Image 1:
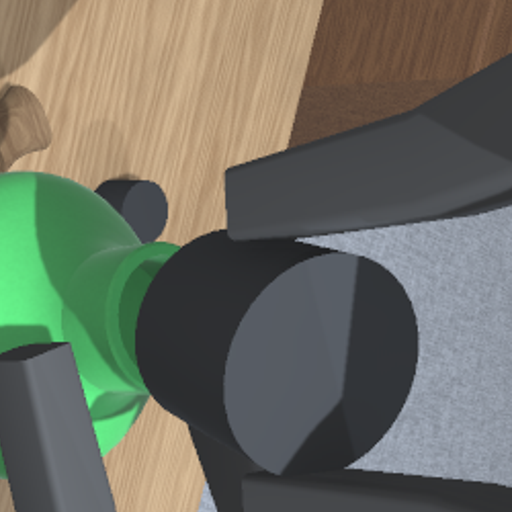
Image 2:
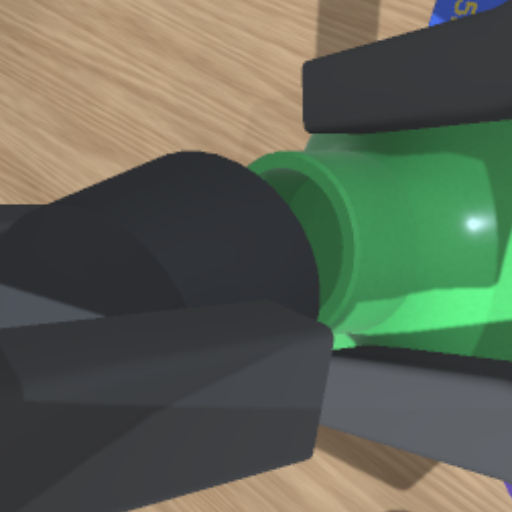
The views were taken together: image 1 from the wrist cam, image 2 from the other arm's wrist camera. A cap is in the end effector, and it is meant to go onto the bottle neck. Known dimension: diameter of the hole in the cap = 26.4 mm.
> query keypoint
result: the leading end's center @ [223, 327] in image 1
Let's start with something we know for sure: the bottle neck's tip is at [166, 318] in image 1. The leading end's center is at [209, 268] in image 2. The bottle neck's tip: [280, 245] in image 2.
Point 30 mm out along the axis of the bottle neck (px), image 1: [317, 309]
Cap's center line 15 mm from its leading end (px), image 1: [285, 352]
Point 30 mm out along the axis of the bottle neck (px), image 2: [97, 257]
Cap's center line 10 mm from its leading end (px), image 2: [160, 296]
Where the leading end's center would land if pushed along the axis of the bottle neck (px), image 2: [289, 262]
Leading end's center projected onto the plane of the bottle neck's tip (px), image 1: [159, 330]
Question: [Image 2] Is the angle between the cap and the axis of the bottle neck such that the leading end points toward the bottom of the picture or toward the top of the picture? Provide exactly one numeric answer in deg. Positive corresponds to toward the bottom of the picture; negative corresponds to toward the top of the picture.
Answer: -16.1
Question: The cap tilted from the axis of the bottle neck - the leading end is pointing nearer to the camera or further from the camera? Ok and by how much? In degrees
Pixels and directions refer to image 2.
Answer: 10.0° further
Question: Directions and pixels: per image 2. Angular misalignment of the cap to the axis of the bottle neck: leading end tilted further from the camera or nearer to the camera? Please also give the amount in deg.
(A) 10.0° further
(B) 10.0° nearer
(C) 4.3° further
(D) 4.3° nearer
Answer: A
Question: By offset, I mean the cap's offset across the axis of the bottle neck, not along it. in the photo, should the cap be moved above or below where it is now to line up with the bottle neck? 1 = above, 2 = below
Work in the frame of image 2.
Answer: 1
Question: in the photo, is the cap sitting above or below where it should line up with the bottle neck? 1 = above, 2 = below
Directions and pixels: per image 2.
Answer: 2
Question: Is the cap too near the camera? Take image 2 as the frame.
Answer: Yes
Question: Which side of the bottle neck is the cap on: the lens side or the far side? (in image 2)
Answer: the lens side
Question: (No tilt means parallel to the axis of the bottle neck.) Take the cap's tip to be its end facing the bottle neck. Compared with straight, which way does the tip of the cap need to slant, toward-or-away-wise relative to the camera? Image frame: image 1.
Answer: Toward the camera
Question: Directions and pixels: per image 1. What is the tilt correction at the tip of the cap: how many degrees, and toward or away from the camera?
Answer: 12.3° toward the camera
